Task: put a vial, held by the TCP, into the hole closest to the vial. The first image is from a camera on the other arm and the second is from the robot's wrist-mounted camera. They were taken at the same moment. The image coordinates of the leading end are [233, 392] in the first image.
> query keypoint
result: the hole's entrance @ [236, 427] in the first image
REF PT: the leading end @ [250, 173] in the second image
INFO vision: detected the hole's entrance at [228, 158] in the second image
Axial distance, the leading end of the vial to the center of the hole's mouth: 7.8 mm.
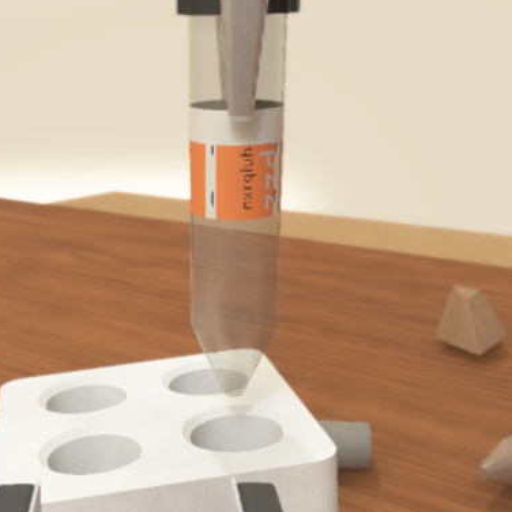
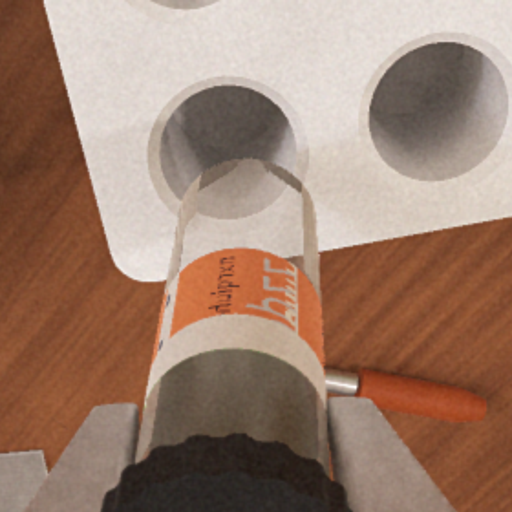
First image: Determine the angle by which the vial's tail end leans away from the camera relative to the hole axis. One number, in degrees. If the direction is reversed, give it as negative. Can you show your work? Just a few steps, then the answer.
Leading end at [233, 392]
50 mm back along its center line: [235, 188]
If it were straight, that would be at [218, 187]
The difference has a component of 1.9 px toward the camera
At about 0.72 px/mm, that's 1.9 / 0.72 = 2.6 mm
Its tail end leans asin(2.6 / 50) = 3° that way, so its leading end points away from the camera
Final answer: -3
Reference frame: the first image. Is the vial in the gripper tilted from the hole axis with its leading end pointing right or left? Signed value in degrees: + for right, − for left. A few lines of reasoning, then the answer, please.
Leading end at [233, 392]
50 mm back along its center line: [235, 188]
If it were straight, that would be at [218, 187]
The difference has a component of 16.7 px right
At about 4.5 px/mm, that's 16.7 / 4.5 = 3.7 mm
Its tail end leans asin(3.7 / 50) = 4° that way, so its leading end points left
Final answer: -4
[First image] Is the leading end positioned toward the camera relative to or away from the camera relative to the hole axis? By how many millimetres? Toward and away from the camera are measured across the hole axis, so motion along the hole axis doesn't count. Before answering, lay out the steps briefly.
The first image: leading end at [233, 392], hole at [236, 427]
The second image: leading end at [250, 173], hole at [228, 158]
Let g be the gap along the axis, d the offset away from the first image's camera, and s the offset to the right in the first image
s ≈ -0.1 mm
In the first image it looks 8.5 mm out along the axis: 0.9 g + 0.43 d = 8.5
In the second image it looks 3.4 mm across the axis (right is positive): 1.0 d - 0.04 s = 3.4
Solving: g = 7.8 mm, d = 3.4 mm
Final answer: Away, 3.4 mm
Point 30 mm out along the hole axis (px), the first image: [227, 309]
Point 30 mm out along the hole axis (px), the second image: [230, 227]
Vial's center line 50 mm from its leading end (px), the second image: [240, 340]
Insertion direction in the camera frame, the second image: [-0.01, -0.53, 0.84]
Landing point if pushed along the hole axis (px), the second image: [249, 157]
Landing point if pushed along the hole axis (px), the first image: [235, 421]
